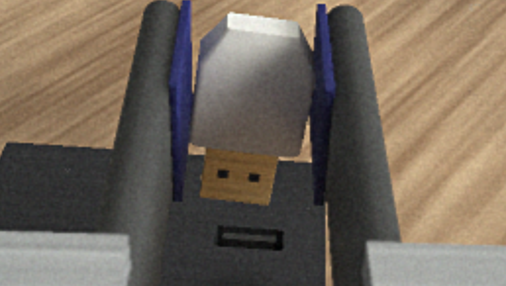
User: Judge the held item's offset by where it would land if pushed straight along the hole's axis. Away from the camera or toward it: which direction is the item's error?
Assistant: Toward the camera.
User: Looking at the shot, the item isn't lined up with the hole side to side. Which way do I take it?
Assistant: Right
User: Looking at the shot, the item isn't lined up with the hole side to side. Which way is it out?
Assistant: Left
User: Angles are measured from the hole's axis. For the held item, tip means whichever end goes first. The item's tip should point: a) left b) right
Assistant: b
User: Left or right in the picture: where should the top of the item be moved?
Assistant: Left
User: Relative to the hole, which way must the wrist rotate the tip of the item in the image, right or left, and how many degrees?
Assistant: Right, 7 degrees
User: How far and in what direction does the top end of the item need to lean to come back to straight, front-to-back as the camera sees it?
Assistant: 5° toward the camera
